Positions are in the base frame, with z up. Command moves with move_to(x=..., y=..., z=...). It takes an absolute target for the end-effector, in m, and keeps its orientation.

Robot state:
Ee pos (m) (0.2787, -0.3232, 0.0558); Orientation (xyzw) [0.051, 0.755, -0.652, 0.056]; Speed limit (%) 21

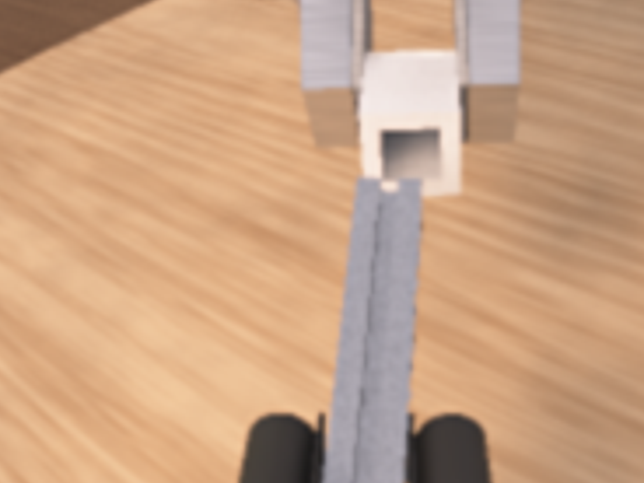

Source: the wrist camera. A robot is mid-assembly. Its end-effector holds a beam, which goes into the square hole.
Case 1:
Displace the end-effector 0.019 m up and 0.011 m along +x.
move_to(x=0.2897, y=-0.3232, z=0.0748)
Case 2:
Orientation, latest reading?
[0.051, 0.755, -0.652, 0.056]
